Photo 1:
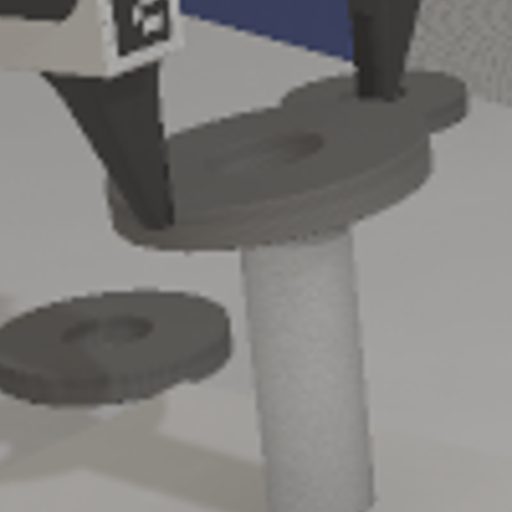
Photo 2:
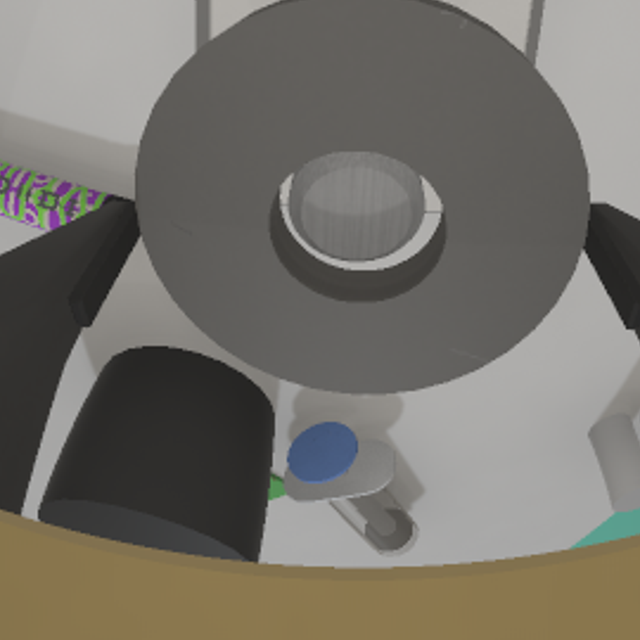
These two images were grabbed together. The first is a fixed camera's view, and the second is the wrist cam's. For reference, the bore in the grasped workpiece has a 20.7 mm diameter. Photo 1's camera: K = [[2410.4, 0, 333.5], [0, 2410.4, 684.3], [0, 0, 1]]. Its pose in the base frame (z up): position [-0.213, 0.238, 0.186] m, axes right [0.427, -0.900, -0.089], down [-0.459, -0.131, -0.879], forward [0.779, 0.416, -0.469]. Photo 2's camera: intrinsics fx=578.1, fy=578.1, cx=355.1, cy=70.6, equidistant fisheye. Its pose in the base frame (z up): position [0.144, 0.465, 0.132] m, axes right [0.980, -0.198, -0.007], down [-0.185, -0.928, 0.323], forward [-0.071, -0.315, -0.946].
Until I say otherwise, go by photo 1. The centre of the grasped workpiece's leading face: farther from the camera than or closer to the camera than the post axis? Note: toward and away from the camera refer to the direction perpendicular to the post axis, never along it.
Farther

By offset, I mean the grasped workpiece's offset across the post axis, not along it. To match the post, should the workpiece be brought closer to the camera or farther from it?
Closer

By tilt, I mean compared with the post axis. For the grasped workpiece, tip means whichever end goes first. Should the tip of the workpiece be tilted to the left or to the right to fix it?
The tip should be tilted to the left.

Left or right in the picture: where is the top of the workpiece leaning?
Left

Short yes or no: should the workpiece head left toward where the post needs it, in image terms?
No

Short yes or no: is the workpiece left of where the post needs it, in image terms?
Yes
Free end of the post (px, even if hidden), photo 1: (293, 219)
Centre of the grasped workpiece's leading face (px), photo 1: (273, 193)
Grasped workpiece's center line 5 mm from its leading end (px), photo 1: (267, 164)
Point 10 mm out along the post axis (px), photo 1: (287, 160)
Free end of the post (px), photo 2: (356, 215)
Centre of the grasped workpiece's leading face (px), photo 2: (360, 203)
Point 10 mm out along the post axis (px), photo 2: (356, 260)
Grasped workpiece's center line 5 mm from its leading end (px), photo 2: (358, 223)
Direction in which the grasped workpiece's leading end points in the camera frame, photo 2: [0.07, -0.26, 0.96]
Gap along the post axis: 0.38 cm
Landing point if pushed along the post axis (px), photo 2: (360, 188)
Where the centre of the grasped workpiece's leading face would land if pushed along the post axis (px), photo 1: (275, 215)

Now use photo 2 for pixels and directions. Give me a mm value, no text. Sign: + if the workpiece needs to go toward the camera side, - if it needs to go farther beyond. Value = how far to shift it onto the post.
-4.3

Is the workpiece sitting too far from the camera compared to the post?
No
